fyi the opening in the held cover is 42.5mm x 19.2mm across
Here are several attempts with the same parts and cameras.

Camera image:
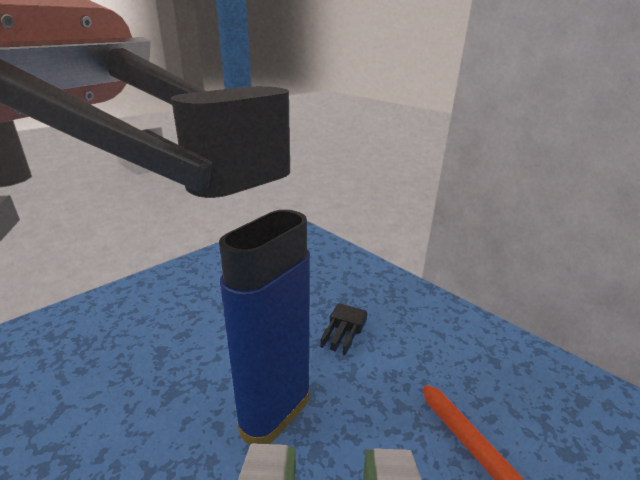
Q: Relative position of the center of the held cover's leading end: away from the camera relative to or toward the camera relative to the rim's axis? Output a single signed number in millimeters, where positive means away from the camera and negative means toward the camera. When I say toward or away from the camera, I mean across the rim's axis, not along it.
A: +10.0
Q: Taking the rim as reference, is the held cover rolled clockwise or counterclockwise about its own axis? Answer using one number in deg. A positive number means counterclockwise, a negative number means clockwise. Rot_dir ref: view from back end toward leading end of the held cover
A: -7.4
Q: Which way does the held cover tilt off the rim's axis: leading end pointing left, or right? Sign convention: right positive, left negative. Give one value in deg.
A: 0.0
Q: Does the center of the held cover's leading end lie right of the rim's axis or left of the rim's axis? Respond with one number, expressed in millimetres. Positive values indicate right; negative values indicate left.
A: -8.4
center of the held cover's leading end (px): [240, 179]

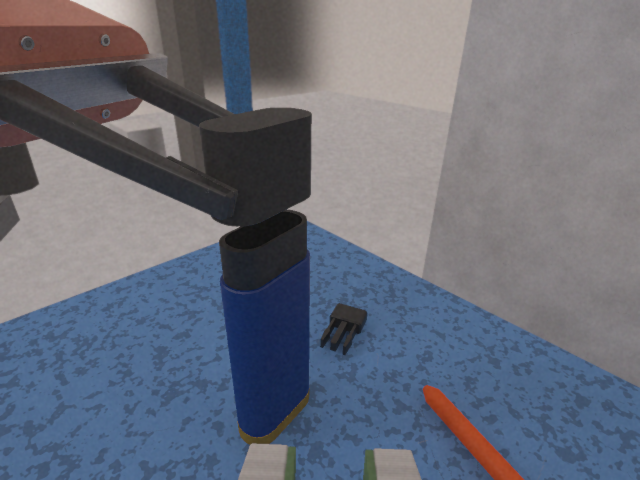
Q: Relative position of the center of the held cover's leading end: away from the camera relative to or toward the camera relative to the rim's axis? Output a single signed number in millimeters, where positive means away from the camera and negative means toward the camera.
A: 0.0
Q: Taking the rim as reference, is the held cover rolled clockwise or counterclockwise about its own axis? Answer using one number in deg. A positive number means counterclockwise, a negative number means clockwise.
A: 0.0
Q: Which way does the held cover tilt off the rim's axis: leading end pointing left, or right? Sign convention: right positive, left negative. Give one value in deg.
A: -0.1
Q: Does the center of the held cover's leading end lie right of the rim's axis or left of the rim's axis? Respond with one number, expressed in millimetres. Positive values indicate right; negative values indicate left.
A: -0.1
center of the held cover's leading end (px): [263, 203]

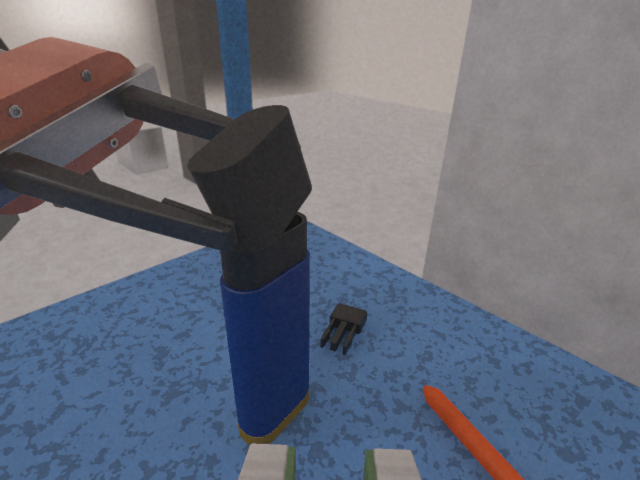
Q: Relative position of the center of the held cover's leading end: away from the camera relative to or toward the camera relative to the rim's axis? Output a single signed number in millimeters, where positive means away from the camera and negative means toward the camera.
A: -5.0
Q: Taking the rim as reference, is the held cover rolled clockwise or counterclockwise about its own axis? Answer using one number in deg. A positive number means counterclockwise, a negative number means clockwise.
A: +11.8
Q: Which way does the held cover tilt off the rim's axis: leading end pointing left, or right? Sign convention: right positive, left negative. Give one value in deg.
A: +16.2
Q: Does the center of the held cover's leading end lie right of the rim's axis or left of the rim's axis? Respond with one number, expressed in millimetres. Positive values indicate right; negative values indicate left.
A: +2.9
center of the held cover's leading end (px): [272, 212]

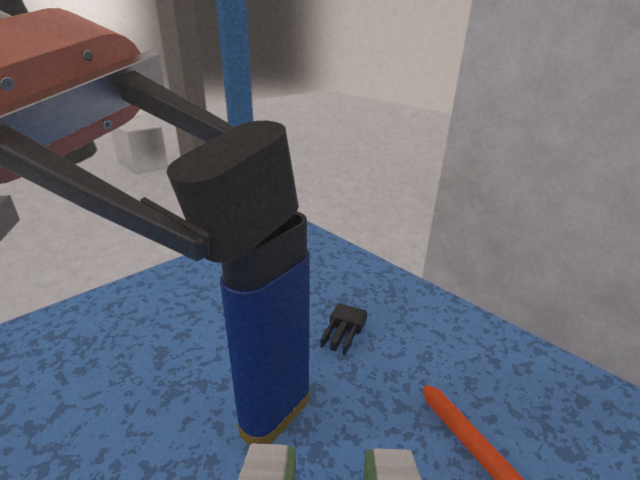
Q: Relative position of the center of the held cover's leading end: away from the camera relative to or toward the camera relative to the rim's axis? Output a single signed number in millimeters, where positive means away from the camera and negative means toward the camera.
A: -6.0
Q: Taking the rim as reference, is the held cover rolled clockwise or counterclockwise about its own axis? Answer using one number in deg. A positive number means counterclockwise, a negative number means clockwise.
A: -0.8
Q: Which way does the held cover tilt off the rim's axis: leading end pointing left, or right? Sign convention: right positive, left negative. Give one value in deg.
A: +8.7
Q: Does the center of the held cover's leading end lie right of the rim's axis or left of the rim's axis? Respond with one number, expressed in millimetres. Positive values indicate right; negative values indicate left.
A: -5.6
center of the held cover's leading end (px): [250, 225]

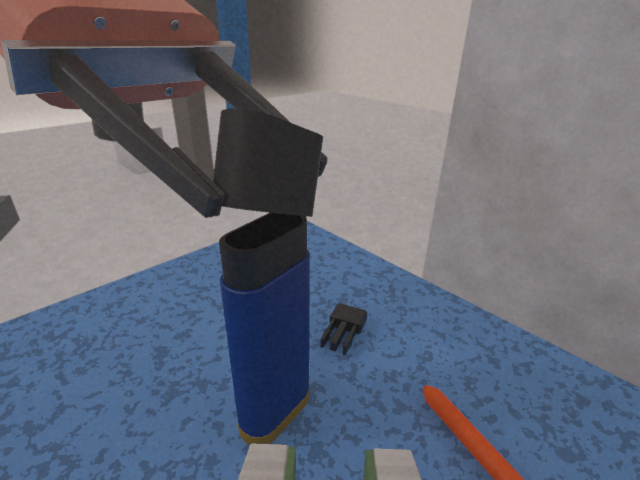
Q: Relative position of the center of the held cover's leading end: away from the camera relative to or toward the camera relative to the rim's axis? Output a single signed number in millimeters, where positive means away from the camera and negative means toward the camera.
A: -3.6
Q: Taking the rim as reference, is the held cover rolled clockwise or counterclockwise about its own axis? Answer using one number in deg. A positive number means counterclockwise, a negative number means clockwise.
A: -2.4
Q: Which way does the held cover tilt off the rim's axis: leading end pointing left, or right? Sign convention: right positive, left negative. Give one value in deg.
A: -10.3
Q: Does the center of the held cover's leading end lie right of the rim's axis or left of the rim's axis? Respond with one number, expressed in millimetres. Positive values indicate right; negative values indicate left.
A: +0.2
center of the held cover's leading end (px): [265, 210]

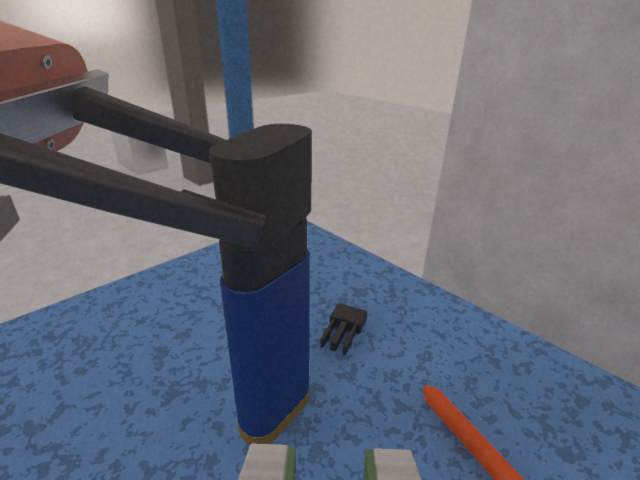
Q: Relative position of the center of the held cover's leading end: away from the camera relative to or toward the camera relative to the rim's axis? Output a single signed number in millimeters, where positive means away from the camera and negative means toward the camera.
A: -4.5
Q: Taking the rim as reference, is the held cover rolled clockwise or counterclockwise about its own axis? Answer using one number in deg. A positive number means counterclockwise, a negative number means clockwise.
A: +10.5
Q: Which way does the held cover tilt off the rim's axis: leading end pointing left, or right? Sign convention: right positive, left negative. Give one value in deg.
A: +0.7
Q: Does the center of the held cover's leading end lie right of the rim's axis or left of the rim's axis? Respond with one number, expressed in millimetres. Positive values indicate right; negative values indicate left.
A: +1.7
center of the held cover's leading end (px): [269, 221]

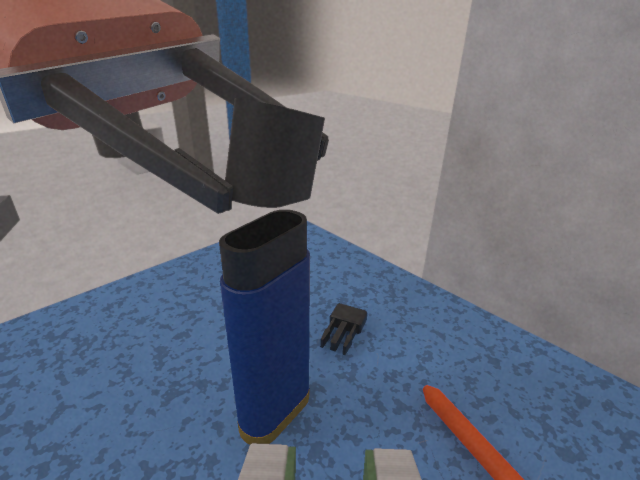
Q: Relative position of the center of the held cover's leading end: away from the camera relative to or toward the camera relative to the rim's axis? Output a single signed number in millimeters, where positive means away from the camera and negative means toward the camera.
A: -1.9
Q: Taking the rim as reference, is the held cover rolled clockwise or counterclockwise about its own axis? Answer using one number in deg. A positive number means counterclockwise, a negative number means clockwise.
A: +14.8
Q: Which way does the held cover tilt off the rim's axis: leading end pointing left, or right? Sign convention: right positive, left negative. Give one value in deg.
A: -11.3
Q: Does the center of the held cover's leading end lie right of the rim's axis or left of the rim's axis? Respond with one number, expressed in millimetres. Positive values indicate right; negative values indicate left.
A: +2.6
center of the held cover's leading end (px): [270, 196]

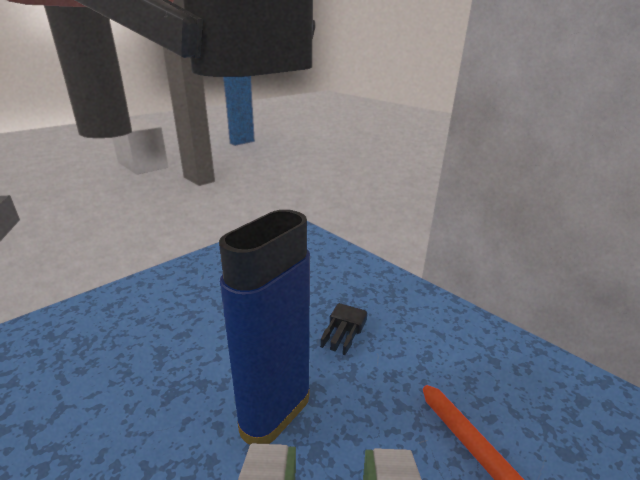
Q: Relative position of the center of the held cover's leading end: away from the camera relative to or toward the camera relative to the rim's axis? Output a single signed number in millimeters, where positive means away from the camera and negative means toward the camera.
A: 0.0
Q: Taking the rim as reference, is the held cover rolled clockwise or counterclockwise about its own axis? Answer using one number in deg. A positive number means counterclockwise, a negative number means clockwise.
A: 0.0
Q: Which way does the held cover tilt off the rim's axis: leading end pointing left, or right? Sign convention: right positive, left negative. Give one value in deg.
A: 0.0
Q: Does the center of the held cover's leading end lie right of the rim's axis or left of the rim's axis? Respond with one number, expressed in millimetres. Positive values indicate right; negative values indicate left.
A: 0.0
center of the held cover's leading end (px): [256, 69]
